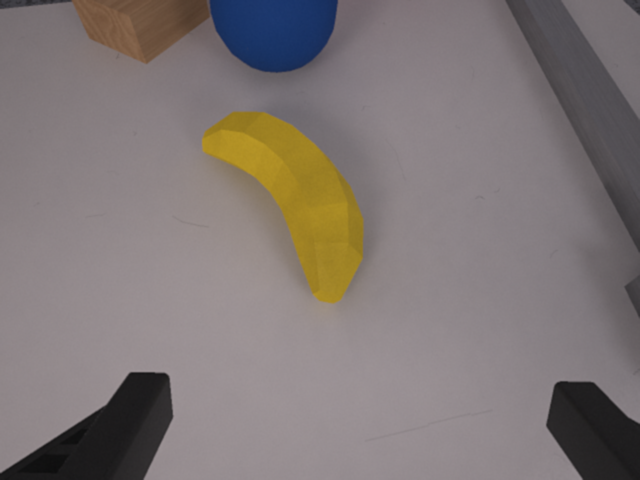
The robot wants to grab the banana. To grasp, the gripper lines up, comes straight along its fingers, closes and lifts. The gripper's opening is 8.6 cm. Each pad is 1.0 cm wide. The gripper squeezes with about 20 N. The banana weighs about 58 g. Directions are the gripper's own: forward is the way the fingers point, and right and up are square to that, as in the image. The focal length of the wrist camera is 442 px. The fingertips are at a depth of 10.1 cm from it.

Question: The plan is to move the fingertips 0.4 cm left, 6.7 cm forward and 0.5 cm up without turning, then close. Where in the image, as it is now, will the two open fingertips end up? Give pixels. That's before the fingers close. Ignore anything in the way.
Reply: (219, 269) and (451, 274)

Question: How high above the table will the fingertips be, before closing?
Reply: 2.3 cm

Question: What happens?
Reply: The fingers miss it, and close on air.
